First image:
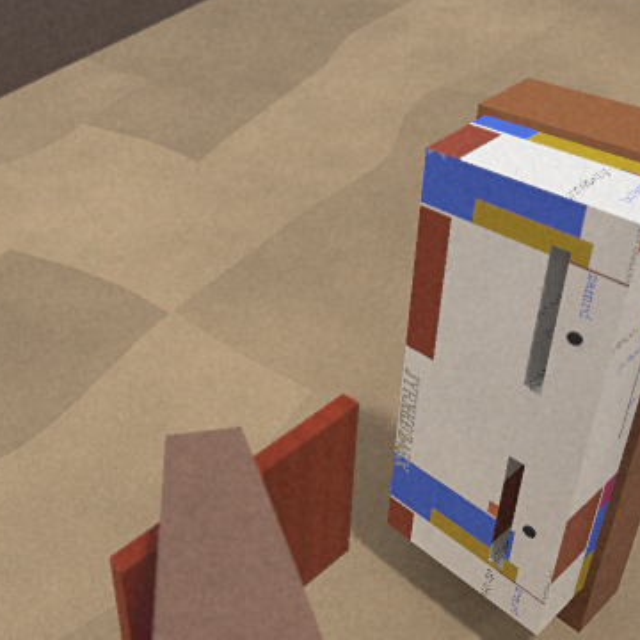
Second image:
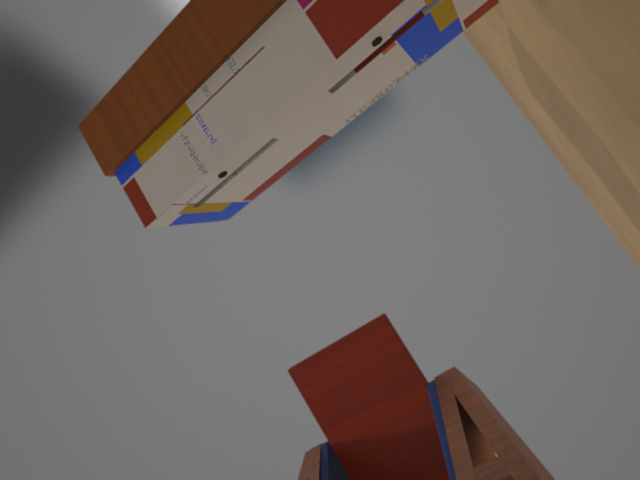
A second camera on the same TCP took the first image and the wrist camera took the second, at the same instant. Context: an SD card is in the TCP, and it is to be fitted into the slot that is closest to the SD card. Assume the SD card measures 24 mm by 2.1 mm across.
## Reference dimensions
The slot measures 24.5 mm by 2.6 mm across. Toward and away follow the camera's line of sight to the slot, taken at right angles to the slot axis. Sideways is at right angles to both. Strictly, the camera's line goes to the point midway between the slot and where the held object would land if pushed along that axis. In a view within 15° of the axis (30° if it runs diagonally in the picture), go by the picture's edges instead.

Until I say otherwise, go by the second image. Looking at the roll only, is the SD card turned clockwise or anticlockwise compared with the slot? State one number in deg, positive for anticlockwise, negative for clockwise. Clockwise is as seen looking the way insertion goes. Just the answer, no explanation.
0

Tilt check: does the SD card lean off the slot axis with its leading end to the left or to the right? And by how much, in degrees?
0°

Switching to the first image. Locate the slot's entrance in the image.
(545, 323)

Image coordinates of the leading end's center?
(347, 475)

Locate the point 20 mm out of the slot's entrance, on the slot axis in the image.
(455, 393)

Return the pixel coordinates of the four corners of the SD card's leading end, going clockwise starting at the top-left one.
(344, 392), (360, 402), (349, 549), (336, 538)

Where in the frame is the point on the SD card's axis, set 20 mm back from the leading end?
(217, 574)

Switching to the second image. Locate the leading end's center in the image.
(334, 342)

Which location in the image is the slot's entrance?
(233, 174)

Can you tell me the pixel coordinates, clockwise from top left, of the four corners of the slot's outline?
(191, 207), (272, 137), (279, 139), (199, 207)

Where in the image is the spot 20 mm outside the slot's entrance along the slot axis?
(282, 255)

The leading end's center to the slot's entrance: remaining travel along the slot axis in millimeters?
40.0 mm

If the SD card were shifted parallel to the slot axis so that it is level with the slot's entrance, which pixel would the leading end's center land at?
(233, 175)

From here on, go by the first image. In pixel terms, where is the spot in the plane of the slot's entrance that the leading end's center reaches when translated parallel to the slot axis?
(545, 322)

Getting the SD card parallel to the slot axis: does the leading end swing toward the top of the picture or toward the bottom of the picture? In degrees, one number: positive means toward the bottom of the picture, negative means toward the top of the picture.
0
